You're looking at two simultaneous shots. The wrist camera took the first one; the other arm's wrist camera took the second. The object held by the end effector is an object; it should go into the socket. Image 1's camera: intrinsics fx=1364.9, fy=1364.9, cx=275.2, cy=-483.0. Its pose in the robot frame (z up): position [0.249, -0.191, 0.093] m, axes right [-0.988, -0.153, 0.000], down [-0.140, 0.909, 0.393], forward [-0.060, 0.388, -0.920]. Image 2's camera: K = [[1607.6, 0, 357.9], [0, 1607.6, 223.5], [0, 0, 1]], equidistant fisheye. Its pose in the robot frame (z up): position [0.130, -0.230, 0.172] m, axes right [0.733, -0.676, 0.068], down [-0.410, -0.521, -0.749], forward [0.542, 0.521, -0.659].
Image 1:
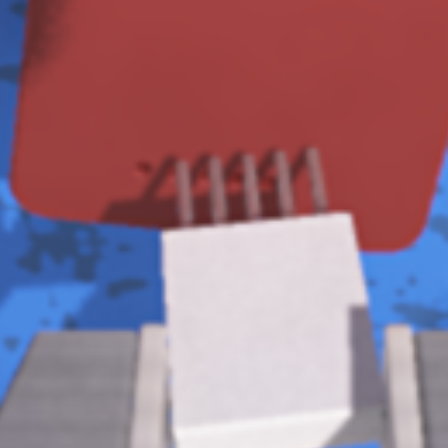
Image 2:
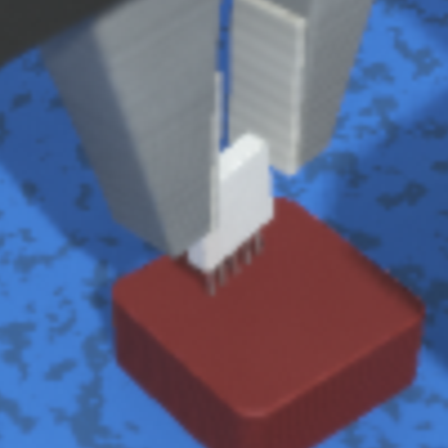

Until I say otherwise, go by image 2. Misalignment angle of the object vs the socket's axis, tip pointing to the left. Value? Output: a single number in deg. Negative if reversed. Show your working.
Tip at [235, 272]
20 mm back along its center line: [224, 171]
If it were straight, that would be at [238, 163]
The difference has a component of 14.0 px to the left
At about 7.5 px/mm, that's 14.0 / 7.5 = 1.9 mm
Its tail end leans asin(1.9 / 20) = 5° that way, so its tip points to the right
Answer: -5
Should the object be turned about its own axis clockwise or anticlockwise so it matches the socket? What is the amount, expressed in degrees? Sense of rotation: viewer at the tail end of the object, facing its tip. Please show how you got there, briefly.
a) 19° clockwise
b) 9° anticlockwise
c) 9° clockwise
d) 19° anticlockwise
Across its tip, its midline runs from [209, 295] to [261, 249]
Matched to the socket, that would run from [205, 292] to [265, 252]
So it's rolled about 9° anticlockwise
Answer: c
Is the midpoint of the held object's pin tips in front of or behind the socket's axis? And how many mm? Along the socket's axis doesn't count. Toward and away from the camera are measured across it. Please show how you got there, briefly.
Image 2: tip at [235, 272], socket at [233, 256]
Image 1: tip at [247, 158], socket at [206, 176]
Let g be the gap along the axis, d the offset away from image 2's camera, and s the offset to the right in image 2
s ≈ 0.4 mm
In image 2 it looks -2.2 mm out along the axis: 0.74 g + 0.68 d = -2.2
In image 1 it looks 3.1 mm across the axis (right is positive): -0.72 d - 0.7 s = 3.1
Solving: g = 1.3 mm, d = -4.7 mm
Answer: In front, 4.7 mm
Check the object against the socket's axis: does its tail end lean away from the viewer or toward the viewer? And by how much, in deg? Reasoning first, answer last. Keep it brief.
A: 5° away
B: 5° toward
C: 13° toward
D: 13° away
If it were straight, the object would be seen about 47° from end-on
It's seen about 42° from end-on
Its tail end leans 47 - 42 = 5° toward the viewer, so its tip points away from the viewer
Answer: B
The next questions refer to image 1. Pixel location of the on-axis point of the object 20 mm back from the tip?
[278, 416]
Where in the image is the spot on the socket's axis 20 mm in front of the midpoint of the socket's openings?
[192, 429]
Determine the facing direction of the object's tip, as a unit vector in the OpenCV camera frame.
[-0.12, -0.41, 0.91]
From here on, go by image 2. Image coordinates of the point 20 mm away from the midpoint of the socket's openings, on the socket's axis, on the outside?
[236, 148]
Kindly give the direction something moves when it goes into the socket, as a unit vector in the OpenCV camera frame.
[-0.07, 0.75, 0.66]
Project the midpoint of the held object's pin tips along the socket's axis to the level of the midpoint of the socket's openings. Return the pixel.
[235, 278]
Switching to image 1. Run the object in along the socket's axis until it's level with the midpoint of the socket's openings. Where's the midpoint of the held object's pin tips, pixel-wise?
[247, 146]
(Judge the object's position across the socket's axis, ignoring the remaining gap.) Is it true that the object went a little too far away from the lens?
No
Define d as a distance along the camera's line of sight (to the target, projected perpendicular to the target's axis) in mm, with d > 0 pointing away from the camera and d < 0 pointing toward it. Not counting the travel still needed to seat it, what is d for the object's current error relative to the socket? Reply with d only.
-3.4
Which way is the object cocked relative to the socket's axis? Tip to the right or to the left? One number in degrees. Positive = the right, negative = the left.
-7
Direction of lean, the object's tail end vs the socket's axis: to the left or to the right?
Right
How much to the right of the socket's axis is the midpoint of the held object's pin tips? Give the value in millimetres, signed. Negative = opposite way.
+3.1
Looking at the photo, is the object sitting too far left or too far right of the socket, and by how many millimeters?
Too far right, 3.1 mm
